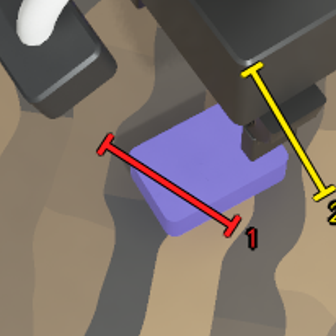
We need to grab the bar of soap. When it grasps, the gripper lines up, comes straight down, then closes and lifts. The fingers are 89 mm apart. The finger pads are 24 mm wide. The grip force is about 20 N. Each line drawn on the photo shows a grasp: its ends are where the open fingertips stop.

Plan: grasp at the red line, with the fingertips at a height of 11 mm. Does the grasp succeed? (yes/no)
yes
